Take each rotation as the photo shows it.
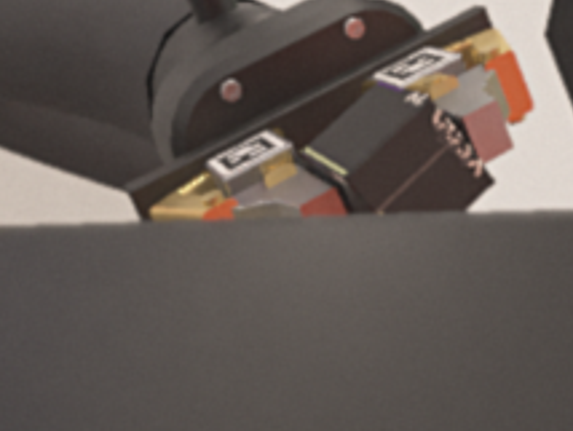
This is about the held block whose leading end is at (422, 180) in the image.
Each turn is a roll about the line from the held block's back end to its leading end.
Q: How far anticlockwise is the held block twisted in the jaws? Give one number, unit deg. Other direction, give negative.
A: 16
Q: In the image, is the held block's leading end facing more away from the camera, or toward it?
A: Toward
